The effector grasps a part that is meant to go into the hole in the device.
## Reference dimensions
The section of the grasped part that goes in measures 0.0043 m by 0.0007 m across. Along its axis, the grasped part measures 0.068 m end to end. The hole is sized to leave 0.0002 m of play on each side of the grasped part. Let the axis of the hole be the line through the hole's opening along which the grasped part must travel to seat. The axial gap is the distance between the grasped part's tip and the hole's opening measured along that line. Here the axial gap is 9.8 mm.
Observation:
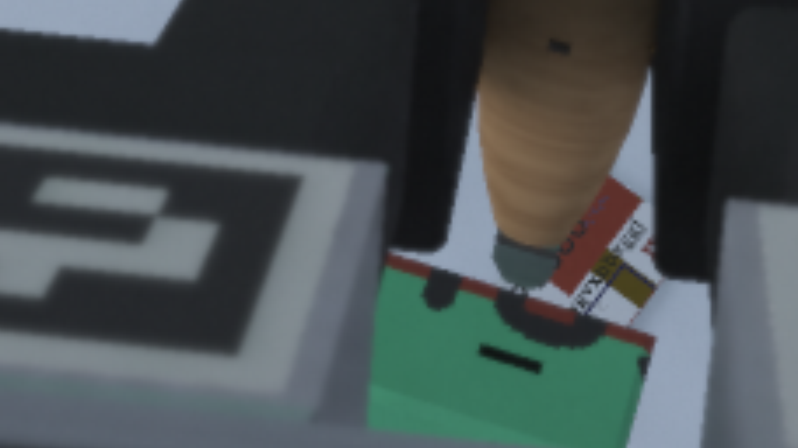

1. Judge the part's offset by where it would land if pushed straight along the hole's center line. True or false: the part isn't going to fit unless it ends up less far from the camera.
False
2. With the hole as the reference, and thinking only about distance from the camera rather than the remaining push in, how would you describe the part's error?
Closer to the camera than the target
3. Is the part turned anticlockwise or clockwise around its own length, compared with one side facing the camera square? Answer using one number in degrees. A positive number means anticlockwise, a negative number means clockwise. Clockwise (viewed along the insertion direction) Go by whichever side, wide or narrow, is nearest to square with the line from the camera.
-6
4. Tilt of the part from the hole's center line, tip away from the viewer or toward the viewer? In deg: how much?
Away, 1°
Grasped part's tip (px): [519, 284]
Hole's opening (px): [510, 358]
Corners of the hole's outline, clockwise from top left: [481, 343], [543, 362], [539, 374], [476, 354]
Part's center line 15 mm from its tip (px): [547, 138]
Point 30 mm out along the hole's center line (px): [572, 65]
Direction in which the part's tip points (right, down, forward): [-0.11, 0.78, 0.61]
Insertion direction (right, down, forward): [-0.13, 0.80, 0.59]
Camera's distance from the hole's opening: 16.5 cm
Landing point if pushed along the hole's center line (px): [500, 372]
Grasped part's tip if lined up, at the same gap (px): [529, 270]
